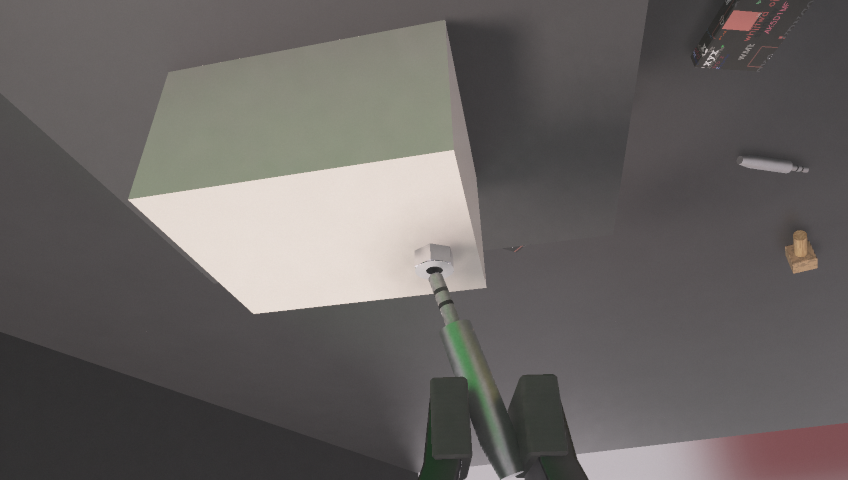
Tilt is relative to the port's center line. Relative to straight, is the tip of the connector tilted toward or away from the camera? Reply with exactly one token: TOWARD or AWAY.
TOWARD

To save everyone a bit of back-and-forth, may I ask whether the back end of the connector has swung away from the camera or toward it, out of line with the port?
Away

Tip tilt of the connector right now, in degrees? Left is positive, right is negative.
+17°

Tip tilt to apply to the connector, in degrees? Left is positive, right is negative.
-17°

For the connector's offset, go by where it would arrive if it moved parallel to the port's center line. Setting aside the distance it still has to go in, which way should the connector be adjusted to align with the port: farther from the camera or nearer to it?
Farther
